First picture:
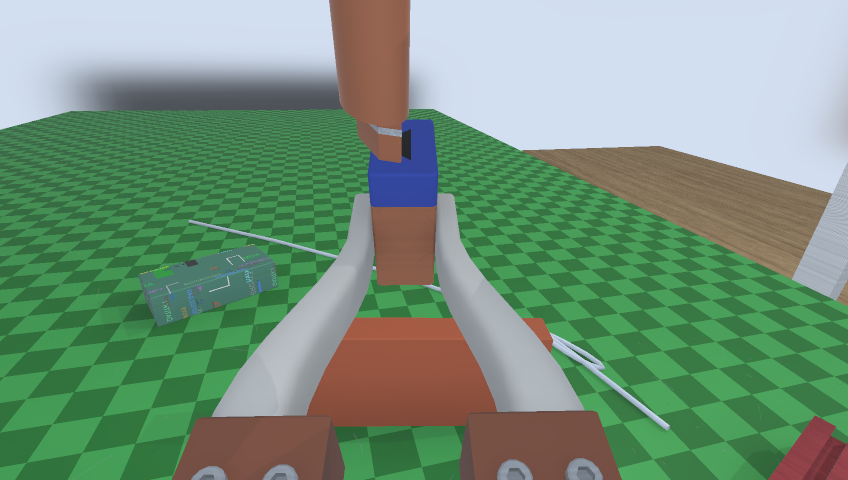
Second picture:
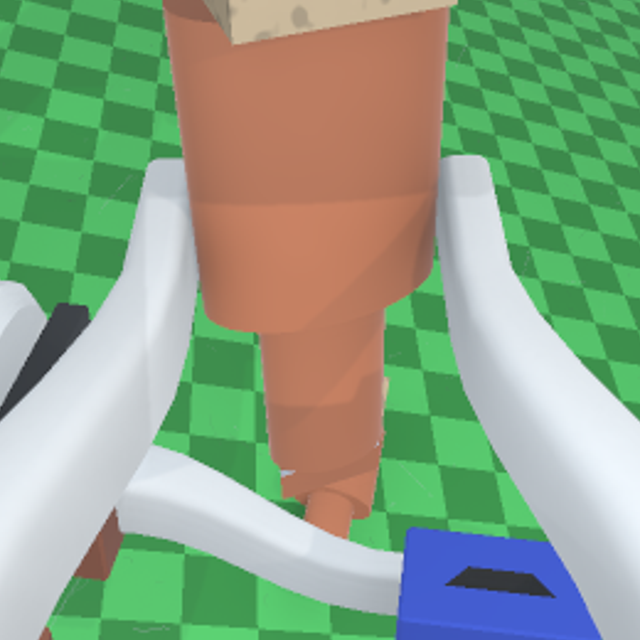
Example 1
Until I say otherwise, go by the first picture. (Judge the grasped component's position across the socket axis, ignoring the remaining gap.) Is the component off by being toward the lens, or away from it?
Toward the lens, 22 mm.
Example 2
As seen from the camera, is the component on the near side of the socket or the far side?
near
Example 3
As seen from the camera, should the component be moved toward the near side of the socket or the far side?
far
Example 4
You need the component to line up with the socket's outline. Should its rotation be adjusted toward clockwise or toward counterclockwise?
It should be adjusted toward clockwise.
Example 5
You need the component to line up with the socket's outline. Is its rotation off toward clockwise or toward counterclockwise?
It's off toward counterclockwise.
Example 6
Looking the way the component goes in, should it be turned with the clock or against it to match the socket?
With it
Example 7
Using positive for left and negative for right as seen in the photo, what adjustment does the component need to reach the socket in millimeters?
-5 mm
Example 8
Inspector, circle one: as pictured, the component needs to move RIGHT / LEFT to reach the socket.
Right
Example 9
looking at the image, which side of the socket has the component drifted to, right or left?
left
